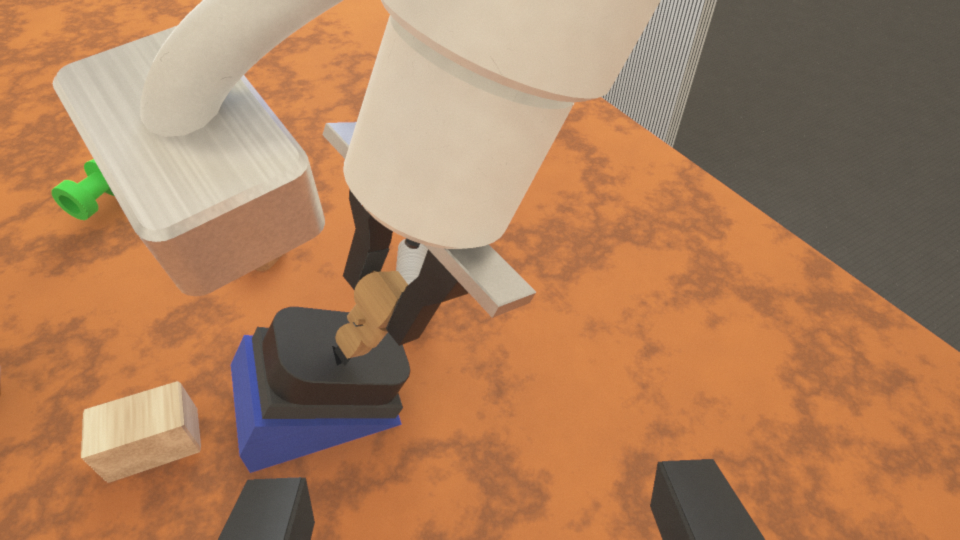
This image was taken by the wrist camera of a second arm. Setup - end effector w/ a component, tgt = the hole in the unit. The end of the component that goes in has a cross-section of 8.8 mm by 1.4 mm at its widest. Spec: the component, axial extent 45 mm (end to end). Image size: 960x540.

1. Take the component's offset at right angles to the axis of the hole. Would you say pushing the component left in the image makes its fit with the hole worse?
No
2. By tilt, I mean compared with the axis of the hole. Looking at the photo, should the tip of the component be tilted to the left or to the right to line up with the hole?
To the right.
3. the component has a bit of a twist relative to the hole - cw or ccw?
ccw
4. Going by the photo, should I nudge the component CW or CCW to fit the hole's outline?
Nudge it 21.2° CW.
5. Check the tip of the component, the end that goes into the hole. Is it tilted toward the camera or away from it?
Toward the camera
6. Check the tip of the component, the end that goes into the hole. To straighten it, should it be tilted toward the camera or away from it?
Away from it
